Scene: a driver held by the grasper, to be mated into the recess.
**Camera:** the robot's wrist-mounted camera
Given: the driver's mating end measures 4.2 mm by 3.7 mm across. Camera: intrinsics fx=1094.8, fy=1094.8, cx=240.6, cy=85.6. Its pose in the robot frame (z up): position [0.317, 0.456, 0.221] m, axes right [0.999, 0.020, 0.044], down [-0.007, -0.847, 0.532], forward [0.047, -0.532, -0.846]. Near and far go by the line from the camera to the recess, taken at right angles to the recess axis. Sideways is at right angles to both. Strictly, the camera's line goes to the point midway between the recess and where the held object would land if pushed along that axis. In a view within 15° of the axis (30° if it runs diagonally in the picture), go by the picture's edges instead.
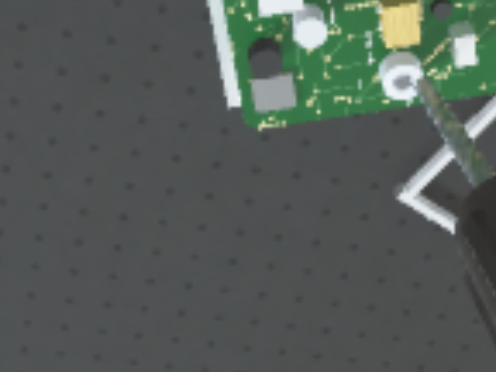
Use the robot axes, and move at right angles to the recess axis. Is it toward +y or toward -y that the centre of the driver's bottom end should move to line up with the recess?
-y
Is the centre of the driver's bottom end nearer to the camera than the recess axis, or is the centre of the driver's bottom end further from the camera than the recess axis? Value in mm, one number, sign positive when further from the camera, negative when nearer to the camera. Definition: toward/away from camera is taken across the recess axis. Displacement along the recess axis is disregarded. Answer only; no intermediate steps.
-0.9
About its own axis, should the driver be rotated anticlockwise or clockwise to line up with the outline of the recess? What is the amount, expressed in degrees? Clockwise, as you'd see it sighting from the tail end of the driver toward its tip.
Unclear from this view: probably between 8 degrees clockwise and 44 degrees anticlockwise. A closer look or another angle would help.
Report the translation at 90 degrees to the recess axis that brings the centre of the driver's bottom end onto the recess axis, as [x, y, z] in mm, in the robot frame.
[-3.1, -2.2, 0.0]
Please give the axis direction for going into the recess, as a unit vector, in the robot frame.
[0.00, 0.00, -1.00]
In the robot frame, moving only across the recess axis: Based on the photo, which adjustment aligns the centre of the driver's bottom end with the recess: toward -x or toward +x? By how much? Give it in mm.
3.1 mm -x
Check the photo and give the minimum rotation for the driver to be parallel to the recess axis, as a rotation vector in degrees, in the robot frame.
[18, 3, 0]
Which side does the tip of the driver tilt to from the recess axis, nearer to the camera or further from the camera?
further
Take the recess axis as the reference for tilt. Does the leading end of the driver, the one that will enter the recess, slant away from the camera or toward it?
away
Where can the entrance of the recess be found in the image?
[404, 82]
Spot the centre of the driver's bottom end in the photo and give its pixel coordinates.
[422, 84]
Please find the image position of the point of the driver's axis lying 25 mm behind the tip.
[442, 116]
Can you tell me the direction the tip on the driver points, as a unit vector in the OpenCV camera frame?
[0.00, -0.25, 0.97]
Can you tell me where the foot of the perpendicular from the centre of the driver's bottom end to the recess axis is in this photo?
[407, 93]
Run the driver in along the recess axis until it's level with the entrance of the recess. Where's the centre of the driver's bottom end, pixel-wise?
[418, 74]
